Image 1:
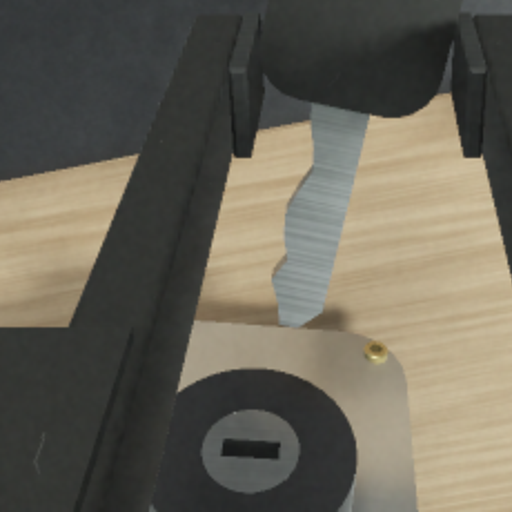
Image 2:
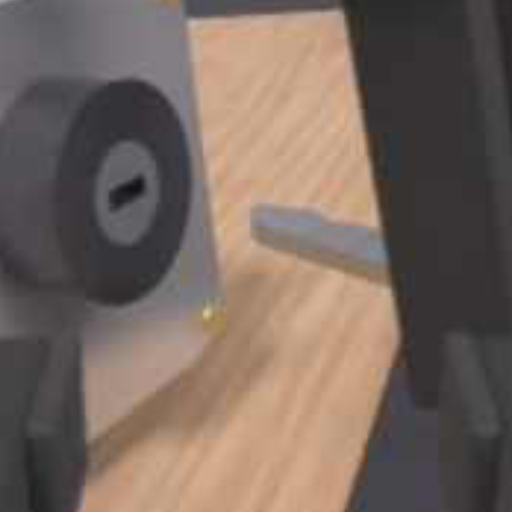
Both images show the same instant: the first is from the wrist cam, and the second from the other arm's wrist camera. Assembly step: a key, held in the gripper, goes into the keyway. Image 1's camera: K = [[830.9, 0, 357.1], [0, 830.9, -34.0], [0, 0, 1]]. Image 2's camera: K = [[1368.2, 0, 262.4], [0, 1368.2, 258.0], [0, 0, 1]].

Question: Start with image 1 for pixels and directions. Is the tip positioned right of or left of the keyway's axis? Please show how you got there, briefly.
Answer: Tip at (288, 320), keyway at (250, 449)
Gap along the axis ≈ 22.8 mm
Pushed straight in, it lands at (277, 450)
Its miss has a component of 26.6 px right
Scale that way ≈ 6.92 px/mm
Offset = 26.6 / 6.92 = 3.8 mm
=> Right
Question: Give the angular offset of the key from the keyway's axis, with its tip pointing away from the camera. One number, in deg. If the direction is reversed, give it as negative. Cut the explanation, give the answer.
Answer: -7
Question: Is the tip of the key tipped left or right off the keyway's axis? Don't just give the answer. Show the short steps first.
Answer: Tip at (288, 320)
30 mm back along its center line: (337, 115)
If it were straight, that would be at (306, 123)
The difference has a component of 31.5 px right
At about 7.75 px/mm, that's 31.5 / 7.75 = 4.1 mm
Its rear end leans asin(4.1 / 30) = 8° that way, so its tip points left
=> Left
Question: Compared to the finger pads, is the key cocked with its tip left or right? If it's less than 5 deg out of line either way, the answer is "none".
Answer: Left
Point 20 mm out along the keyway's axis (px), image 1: (259, 335)
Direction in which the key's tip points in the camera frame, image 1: [-0.22, 0.96, 0.15]
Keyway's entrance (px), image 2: (127, 193)
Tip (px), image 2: (256, 216)
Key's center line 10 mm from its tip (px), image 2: (321, 237)
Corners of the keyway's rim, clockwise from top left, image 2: (107, 192), (143, 172), (146, 193), (110, 213)
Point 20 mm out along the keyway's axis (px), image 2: (253, 204)
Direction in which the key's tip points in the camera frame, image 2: [-0.79, -0.27, 0.56]
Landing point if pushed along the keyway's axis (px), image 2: (110, 202)
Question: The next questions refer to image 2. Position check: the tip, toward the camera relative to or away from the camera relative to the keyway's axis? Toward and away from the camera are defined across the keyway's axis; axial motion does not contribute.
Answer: Toward
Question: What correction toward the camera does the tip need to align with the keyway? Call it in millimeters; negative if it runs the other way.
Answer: -3.5
